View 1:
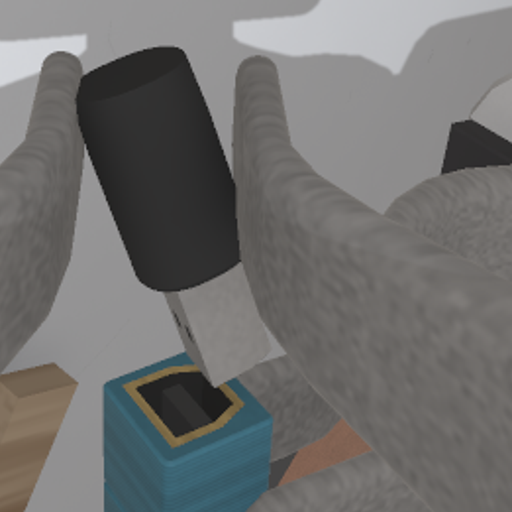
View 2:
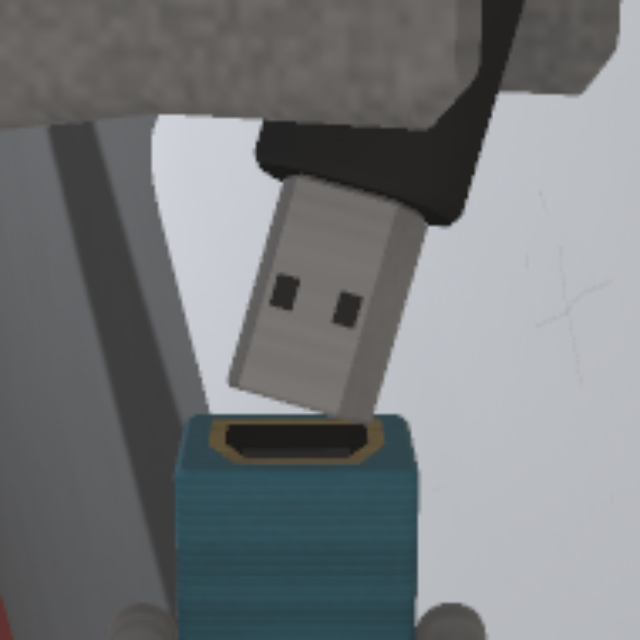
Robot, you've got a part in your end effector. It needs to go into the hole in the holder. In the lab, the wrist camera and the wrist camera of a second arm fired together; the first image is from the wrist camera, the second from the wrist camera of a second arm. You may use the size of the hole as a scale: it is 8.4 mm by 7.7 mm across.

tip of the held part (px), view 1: (231, 356)
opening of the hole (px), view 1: (186, 399)
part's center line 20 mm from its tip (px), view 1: (169, 189)
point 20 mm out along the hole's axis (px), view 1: (192, 237)
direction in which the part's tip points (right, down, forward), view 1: [0.32, 0.90, 0.30]
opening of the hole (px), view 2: (296, 440)
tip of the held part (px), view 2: (295, 405)
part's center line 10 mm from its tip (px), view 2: (345, 231)
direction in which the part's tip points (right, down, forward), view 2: [-0.28, 0.96, 0.10]
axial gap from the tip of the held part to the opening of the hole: 3.5 mm
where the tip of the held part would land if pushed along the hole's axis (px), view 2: (295, 465)
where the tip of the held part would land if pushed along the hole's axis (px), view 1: (230, 382)
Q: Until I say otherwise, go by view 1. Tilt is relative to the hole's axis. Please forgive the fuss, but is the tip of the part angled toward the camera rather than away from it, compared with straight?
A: Yes
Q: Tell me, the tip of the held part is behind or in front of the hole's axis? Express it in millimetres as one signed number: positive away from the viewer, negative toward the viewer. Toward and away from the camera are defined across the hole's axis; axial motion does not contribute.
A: 2.9
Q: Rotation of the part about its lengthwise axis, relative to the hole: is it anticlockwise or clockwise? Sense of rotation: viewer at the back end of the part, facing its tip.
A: clockwise
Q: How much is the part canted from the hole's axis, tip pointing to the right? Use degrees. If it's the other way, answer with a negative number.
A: 20
